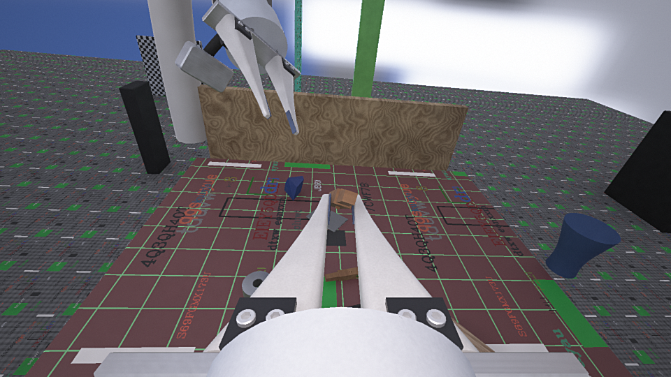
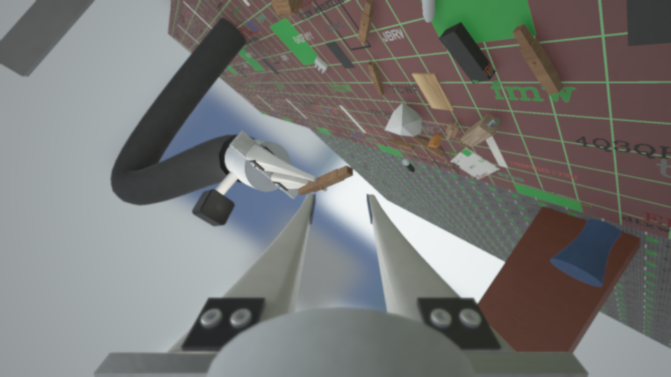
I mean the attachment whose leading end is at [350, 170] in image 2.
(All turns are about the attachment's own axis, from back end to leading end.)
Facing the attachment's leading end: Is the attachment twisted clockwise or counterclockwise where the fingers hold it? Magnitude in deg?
counterclockwise, 17.6 deg

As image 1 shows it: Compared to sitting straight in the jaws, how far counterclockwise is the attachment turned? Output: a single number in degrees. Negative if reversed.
-17.6

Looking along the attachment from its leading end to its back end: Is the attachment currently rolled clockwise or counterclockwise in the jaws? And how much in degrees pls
counterclockwise, 17.6 deg
